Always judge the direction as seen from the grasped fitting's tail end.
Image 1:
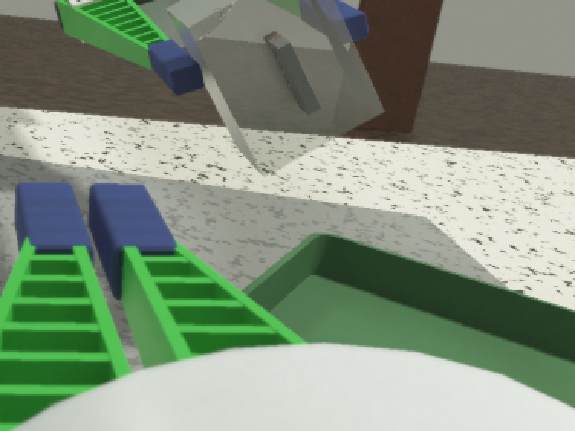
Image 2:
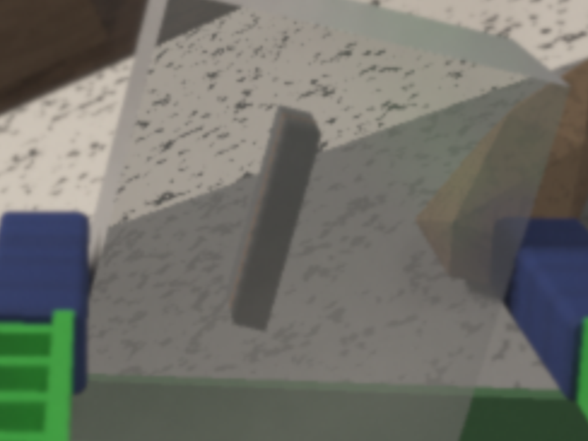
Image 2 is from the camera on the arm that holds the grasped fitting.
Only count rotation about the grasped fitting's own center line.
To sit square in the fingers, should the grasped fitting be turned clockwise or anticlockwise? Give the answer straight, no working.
Anticlockwise

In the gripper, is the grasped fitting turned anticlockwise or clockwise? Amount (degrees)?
Clockwise, 13 deg
